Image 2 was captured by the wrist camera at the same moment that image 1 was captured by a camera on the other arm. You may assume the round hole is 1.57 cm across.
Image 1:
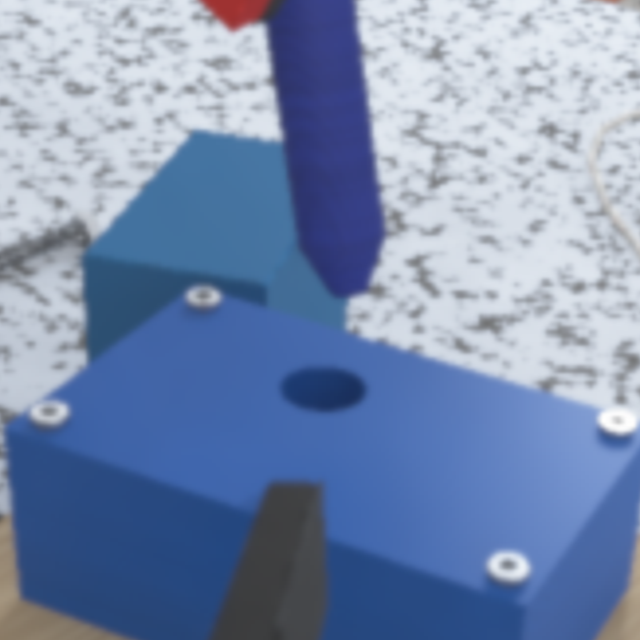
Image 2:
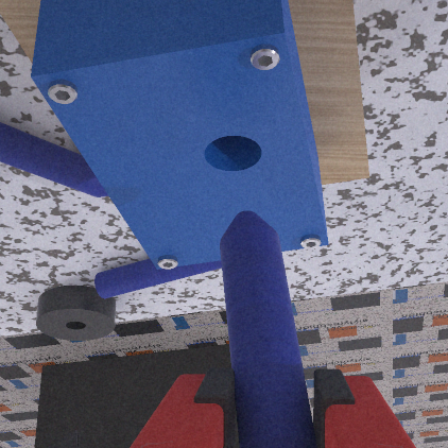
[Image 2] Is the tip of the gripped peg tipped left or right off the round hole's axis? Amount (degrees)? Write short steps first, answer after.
Tip at [246, 219]
50 mm back along its center line: [268, 375]
If it were straight, that would be at [256, 403]
The difference has a component of 12.2 px right
At about 4.5 px/mm, that's 12.2 / 4.5 = 2.7 mm
Its back end leans asin(2.7 / 50) = 3° that way, so its tip points left
=> 3° left
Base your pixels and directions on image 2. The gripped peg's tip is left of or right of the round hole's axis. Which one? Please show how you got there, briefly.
Tip at [246, 219], round hole at [233, 153]
Gap along the axis ≈ 19.4 mm
Pushed straight in, it lands at [243, 160]
Its miss has a component of 9.7 px right
Scale that way ≈ 3.65 px/mm
Offset = 9.7 / 3.65 = 2.7 mm
=> Right
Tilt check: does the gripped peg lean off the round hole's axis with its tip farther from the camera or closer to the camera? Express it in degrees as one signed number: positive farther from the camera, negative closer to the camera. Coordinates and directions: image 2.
15
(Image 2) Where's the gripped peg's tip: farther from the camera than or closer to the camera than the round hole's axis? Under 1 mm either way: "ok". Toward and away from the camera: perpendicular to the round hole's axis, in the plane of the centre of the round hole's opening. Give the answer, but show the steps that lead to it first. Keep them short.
Image 2: tip at [246, 219], round hole at [233, 153]
Image 1: tip at [349, 293], round hole at [323, 388]
Let g be the gap along the axis, d the offset away from image 2's camera, and s the offset to the right in image 2
s ≈ 2.6 mm
In image 2 it looks 17.2 mm out along the axis: 0.79 g + 0.61 d - 0.01 s = 17.2
In image 1 it looks 16.7 mm out along the axis: 0.85 g - 0.32 d + 0.41 s = 16.7
Solving: g = 19.5 mm, d = 3.0 mm
=> Farther
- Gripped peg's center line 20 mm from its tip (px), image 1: [333, 179]
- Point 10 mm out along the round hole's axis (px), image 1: [324, 340]
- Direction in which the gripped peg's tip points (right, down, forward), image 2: [-0.13, -0.70, 0.70]
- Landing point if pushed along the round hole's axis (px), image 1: [346, 388]
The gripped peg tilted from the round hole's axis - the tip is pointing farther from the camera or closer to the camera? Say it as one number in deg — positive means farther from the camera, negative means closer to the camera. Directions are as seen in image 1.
-12
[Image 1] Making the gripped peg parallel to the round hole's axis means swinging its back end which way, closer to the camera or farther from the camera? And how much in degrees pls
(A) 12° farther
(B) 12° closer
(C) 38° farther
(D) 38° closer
B
